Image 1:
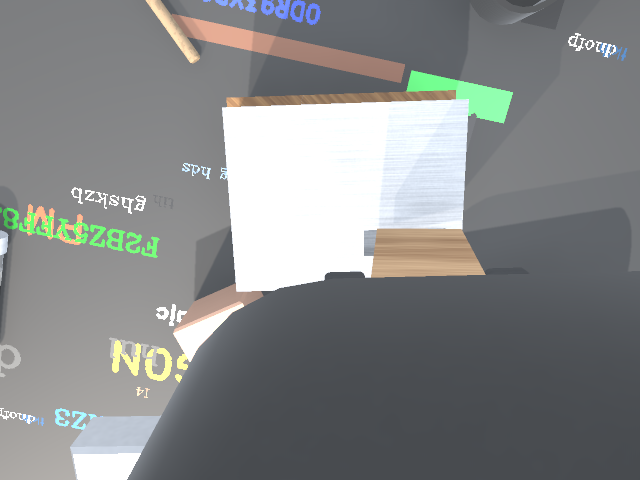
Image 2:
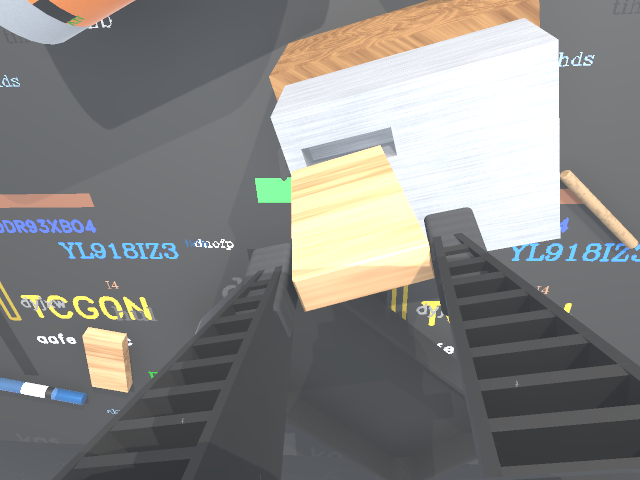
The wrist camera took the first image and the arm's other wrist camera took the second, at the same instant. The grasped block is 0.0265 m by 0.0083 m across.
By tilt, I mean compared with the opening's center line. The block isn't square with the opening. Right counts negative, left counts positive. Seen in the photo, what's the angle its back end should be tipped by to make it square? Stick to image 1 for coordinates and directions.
-8.3°
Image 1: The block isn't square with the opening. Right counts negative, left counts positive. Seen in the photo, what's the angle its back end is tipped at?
8.3°
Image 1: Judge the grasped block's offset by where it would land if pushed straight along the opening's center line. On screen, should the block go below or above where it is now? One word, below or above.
below
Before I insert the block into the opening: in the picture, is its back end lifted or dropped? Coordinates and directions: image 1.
Dropped
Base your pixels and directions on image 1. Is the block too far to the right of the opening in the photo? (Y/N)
Y
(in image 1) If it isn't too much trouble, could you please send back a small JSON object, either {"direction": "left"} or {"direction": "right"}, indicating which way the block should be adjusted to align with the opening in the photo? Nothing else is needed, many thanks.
{"direction": "left"}
